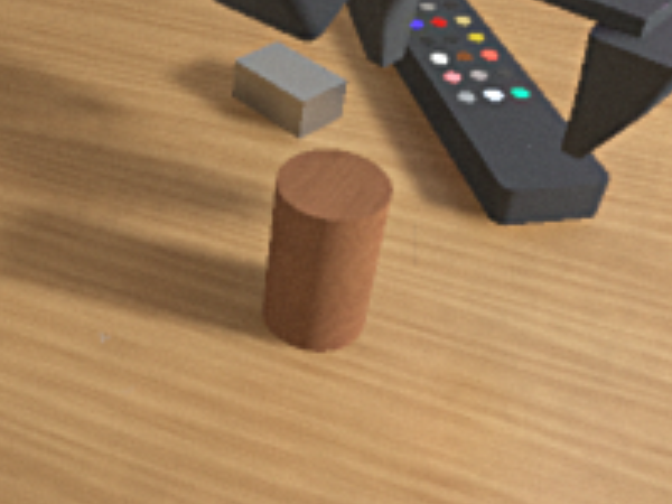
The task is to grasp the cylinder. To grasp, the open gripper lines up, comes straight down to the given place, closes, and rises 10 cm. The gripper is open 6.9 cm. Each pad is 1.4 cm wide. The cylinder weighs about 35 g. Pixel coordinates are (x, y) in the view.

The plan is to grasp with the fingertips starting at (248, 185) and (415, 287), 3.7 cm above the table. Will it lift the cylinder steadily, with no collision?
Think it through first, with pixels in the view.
Way in: clear.
The fingers overlap it by 2.1 cm from their tips.
Width at the pads: 3.5 cm
Once gripped, the pads press on it head-on.
Weight: about 35 g
Center of mass: (322, 252), 0.1 cm horizontally from the middle of where it's gripped
The pads can hold that.
Answer: Yes.
